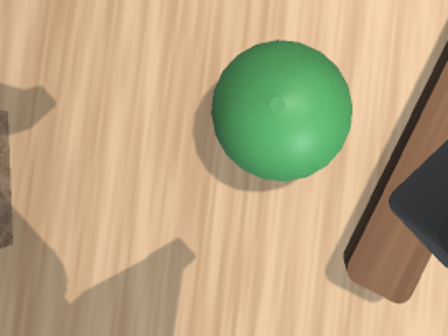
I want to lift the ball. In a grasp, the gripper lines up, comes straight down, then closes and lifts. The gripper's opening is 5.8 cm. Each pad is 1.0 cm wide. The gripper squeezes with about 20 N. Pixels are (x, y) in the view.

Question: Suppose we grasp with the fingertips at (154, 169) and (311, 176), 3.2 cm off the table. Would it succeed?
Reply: No
